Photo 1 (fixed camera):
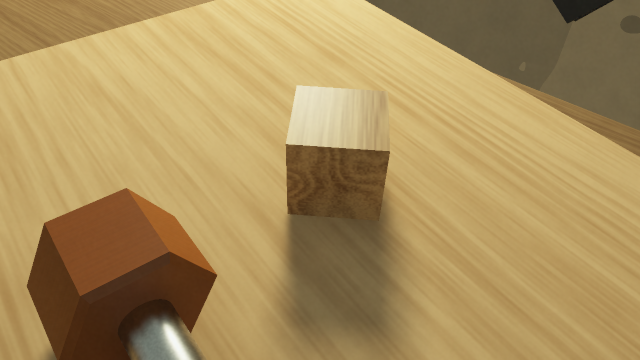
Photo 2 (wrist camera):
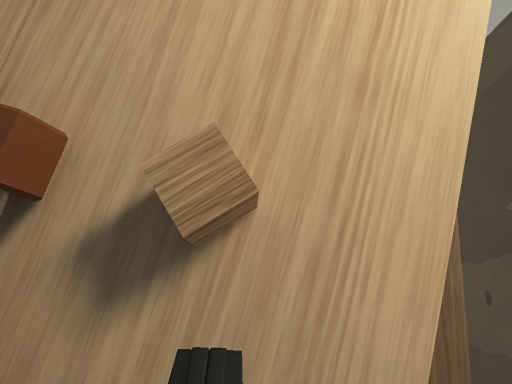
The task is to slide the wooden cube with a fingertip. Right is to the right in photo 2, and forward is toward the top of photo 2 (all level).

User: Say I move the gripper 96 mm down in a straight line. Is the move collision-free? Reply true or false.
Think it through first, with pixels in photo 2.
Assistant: Path of the gripper's tip: (210, 360) to (225, 328)
Height above the table: 139 mm to 43 mm
Nothing is in the way.
Answer: true
